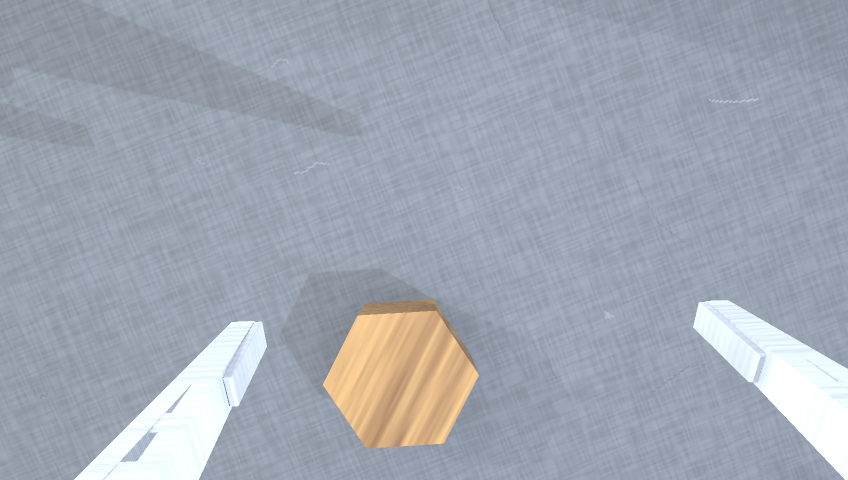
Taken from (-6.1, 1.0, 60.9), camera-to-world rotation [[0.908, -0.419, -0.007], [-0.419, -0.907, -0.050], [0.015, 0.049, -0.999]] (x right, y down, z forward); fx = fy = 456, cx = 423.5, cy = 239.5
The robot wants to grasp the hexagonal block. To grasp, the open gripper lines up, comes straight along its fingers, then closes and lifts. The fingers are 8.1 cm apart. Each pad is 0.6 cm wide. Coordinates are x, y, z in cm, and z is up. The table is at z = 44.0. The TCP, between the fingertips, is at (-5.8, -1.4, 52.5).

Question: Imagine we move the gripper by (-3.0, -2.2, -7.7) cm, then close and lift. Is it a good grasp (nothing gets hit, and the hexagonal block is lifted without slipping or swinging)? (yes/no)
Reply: yes

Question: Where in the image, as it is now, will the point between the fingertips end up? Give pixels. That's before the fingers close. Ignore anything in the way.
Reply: (402, 363)
